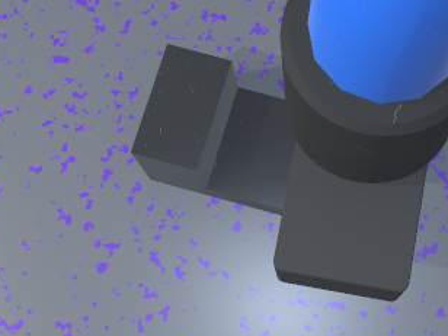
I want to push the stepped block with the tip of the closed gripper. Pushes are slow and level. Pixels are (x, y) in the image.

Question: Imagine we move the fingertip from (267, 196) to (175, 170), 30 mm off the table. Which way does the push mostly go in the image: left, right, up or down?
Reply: left

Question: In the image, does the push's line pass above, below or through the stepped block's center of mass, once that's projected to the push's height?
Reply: Below it

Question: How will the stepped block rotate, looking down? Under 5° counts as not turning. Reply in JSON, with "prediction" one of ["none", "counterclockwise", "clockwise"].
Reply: {"prediction": "clockwise"}
